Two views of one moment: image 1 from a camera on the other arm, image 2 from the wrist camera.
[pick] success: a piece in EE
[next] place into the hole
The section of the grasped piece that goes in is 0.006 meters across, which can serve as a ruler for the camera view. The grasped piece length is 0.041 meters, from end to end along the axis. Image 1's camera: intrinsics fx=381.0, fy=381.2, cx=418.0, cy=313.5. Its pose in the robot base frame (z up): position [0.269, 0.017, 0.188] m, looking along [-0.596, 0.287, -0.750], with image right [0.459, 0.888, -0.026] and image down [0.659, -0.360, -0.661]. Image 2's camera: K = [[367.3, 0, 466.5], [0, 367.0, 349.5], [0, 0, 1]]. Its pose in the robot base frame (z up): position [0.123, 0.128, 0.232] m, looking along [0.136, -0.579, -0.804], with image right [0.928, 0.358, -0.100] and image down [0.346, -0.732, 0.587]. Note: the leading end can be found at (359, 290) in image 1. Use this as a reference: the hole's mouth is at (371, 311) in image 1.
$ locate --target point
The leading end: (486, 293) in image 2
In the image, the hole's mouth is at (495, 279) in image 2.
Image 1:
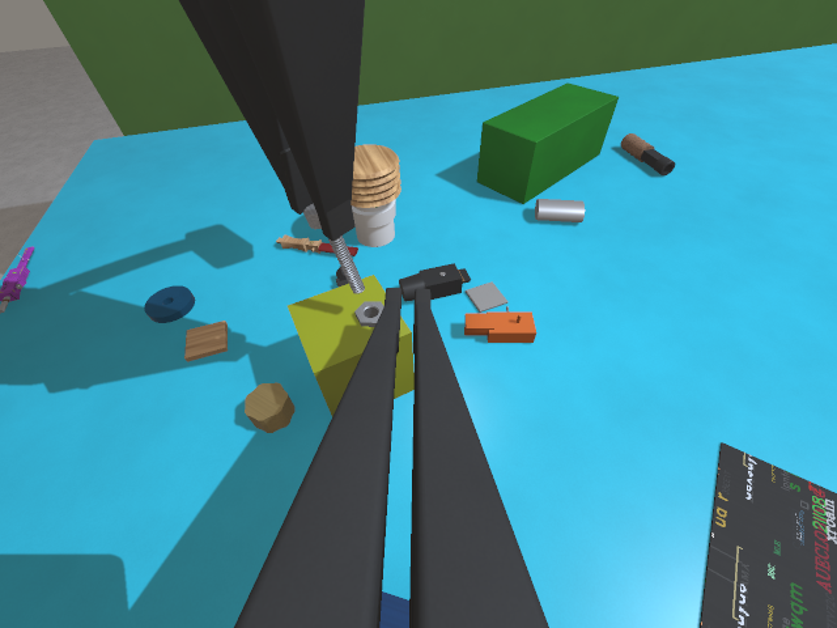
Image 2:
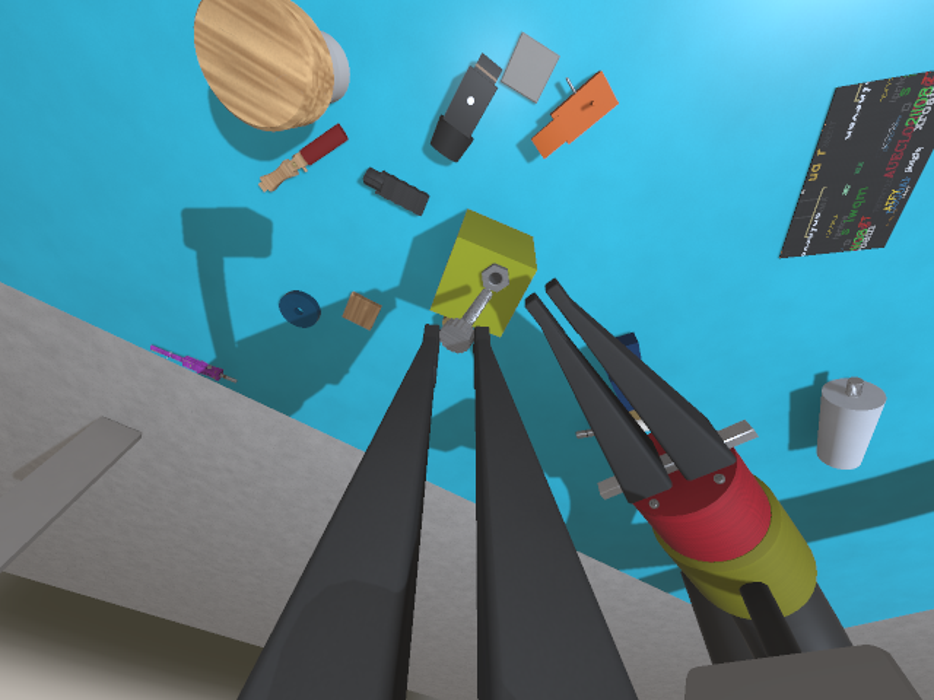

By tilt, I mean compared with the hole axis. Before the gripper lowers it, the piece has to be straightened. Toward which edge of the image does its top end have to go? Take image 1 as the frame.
Right
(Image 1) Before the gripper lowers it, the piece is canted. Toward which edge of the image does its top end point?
Left
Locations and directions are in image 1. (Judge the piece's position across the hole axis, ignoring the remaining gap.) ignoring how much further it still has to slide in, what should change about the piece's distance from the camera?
make it closer
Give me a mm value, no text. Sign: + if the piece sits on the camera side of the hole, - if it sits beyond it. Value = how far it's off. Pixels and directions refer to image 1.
-2
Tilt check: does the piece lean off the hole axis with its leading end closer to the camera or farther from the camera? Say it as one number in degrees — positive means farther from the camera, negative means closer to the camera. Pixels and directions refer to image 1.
-12
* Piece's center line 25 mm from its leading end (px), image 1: (337, 242)
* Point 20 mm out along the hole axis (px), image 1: (365, 281)
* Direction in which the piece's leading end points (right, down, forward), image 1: [0.26, 0.74, 0.62]
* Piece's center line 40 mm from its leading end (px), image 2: (455, 338)
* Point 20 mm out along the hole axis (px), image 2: (493, 297)
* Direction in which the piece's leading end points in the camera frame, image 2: [0.37, -0.58, 0.72]
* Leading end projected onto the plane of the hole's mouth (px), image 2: (488, 281)
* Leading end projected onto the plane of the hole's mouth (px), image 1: (363, 310)
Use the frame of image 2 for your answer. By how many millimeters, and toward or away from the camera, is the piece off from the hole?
2 mm away from the camera.
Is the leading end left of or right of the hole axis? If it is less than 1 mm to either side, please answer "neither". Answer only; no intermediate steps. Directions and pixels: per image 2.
Left
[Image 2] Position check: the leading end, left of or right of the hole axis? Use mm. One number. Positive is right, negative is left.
-4
